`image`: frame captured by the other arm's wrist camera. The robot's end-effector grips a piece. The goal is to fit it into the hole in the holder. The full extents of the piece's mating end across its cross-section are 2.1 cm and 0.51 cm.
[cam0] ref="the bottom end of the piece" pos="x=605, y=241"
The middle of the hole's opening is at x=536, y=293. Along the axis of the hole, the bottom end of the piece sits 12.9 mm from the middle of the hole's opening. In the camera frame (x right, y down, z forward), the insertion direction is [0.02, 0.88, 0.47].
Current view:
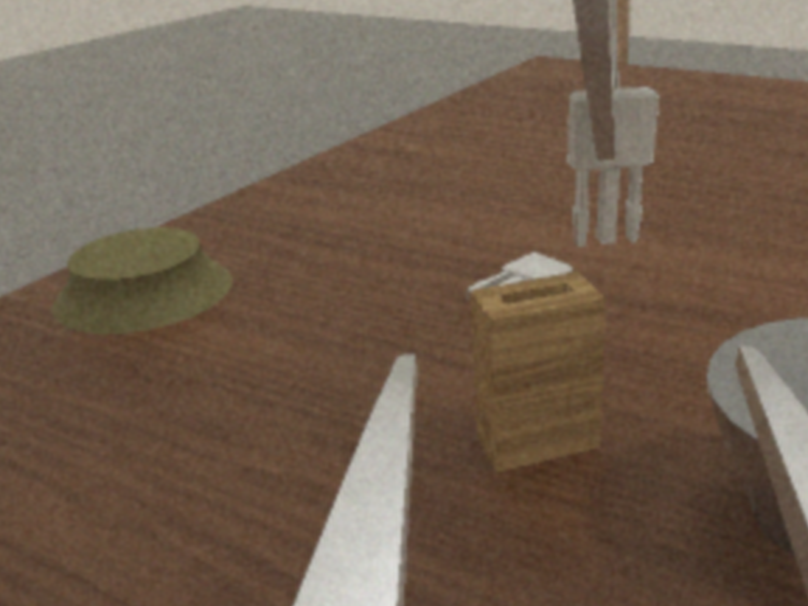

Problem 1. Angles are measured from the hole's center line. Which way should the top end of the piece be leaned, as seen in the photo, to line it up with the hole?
Left

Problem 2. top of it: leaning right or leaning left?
right

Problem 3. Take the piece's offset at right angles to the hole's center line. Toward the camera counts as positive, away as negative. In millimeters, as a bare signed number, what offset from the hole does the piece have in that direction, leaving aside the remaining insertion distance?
-9.9

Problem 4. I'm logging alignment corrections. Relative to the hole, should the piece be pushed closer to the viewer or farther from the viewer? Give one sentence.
It should be pushed closer to the viewer.

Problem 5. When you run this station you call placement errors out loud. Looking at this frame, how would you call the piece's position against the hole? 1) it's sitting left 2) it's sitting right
2

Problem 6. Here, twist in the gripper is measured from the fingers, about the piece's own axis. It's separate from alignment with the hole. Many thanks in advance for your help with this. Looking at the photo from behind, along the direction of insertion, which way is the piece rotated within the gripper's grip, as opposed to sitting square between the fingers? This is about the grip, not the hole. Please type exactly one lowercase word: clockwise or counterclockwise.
counterclockwise

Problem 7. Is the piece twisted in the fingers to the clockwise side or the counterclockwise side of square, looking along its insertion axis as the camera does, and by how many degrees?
the counterclockwise side, 24 degrees

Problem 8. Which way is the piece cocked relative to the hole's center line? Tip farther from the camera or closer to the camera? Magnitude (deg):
Closer, 1 degree

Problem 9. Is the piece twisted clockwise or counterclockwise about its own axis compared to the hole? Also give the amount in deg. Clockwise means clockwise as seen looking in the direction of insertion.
Clockwise, 5 degrees

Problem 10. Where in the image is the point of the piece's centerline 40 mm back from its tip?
x=613, y=111

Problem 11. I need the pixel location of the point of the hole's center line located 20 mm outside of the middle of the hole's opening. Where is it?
x=536, y=232

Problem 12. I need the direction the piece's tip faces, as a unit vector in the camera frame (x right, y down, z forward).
[-0.01, 0.89, 0.46]

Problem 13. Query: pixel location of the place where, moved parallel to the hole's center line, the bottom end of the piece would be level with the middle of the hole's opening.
x=604, y=279
